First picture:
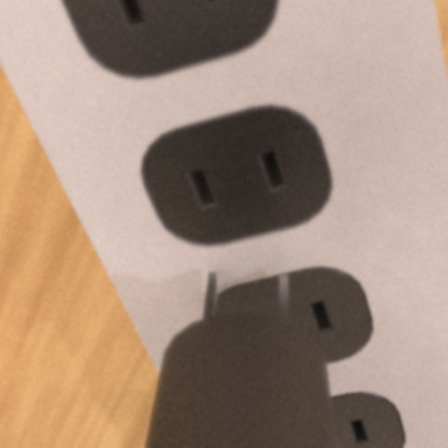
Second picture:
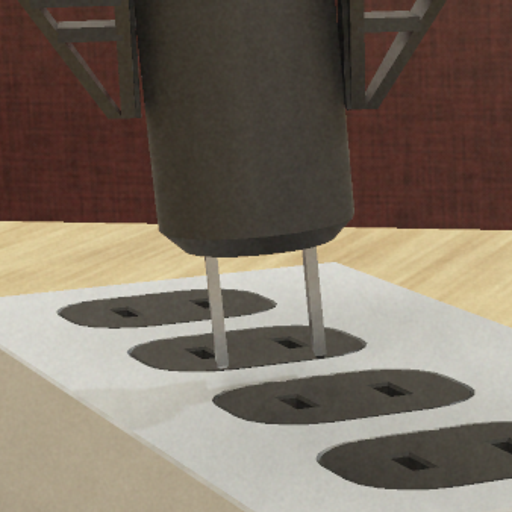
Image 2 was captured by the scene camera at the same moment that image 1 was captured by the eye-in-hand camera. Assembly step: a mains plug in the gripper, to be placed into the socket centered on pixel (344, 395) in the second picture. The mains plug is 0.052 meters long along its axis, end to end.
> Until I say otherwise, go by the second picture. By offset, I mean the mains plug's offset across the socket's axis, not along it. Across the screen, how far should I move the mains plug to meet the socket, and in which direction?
9 mm to the right
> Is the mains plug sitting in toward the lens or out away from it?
out
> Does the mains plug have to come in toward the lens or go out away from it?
in
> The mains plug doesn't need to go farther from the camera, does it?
No, it doesn't.
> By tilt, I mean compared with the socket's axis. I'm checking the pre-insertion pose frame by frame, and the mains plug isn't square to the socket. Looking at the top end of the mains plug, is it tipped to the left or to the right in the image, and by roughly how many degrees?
To the left, about 3°
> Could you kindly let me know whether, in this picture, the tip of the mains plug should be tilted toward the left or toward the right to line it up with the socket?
The tip should be tilted toward the left.
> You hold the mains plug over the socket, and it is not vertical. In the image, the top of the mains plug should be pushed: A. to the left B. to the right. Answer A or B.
B
